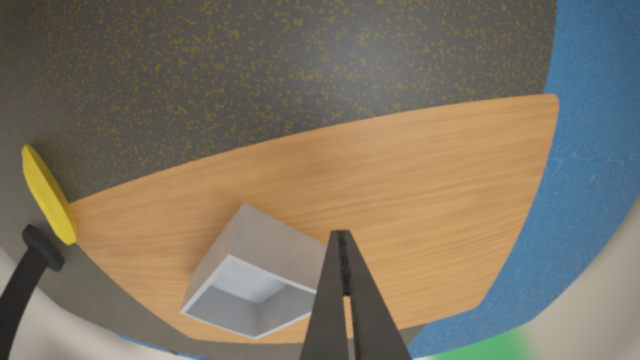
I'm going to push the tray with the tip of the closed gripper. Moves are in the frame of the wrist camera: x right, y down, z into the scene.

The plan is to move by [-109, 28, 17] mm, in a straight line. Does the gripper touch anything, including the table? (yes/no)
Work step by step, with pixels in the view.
Path of the gripper's tip: [339, 232] to [172, 261]
Height above the table: 33 mm to 33 mm
After 44 mm, a finger hits the tray at [249, 263].
Answer: yes
